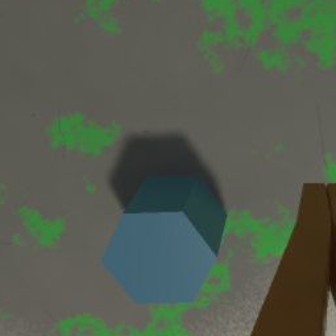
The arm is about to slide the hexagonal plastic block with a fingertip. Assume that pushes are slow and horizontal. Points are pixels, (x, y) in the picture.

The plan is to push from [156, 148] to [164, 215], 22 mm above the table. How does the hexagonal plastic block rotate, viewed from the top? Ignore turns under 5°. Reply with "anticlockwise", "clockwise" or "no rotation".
no rotation
